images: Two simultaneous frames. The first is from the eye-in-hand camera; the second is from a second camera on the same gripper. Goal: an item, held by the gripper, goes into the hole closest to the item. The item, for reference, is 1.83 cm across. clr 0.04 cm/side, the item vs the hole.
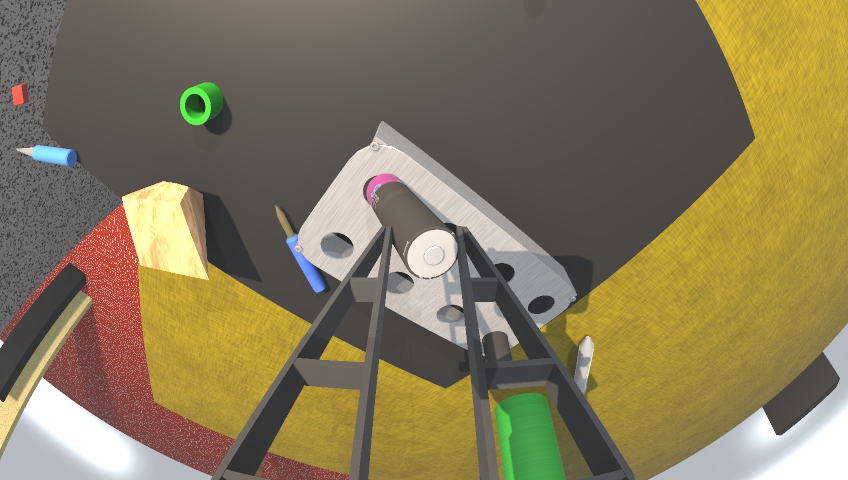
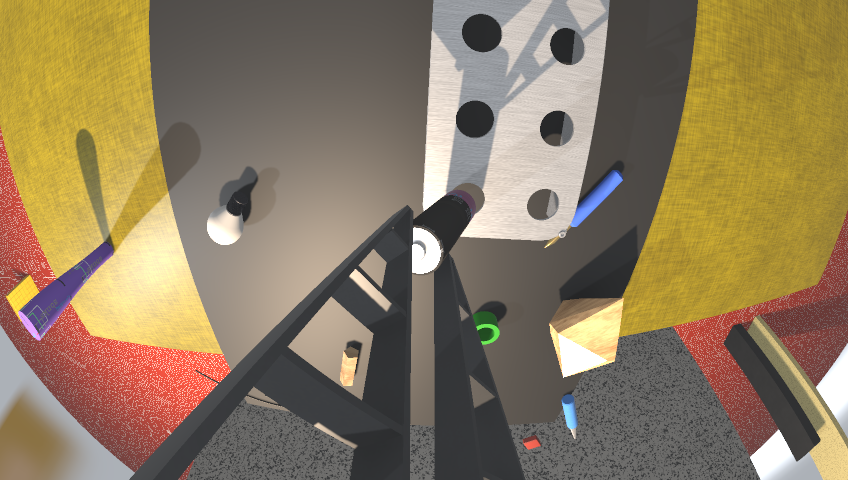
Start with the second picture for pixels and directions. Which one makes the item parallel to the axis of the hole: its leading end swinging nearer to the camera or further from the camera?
Nearer
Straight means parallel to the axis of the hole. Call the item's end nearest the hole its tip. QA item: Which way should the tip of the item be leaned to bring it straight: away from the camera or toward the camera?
The tip should be leaned 14° toward the camera.
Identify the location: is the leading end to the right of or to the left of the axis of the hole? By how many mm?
5.3 mm left
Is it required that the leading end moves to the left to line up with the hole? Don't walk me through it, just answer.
No
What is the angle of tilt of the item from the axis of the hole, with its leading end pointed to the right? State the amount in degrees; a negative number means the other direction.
+14
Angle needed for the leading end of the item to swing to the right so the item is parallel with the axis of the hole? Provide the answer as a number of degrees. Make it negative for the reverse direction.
-14
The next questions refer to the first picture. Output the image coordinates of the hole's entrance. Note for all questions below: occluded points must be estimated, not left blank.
(381, 192)
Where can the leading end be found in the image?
(385, 191)
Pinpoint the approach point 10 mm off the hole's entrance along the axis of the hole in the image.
(379, 201)
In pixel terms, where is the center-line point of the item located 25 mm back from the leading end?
(398, 209)
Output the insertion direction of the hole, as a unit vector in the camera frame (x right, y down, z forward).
[-0.01, -0.56, 0.83]
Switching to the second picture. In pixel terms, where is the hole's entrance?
(467, 199)
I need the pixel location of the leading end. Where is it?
(458, 207)
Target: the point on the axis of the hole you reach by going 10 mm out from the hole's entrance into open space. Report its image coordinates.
(469, 207)
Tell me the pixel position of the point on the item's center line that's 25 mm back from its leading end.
(446, 220)
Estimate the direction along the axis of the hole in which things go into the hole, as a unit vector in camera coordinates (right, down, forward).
[0.01, -0.50, 0.87]
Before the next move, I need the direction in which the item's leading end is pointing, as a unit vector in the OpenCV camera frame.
[0.31, -0.31, 0.90]
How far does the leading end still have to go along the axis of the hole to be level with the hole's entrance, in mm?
8.5 mm
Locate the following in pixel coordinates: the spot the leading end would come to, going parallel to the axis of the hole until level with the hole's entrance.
(457, 200)
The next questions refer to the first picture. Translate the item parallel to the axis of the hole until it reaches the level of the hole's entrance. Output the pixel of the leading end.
(386, 184)
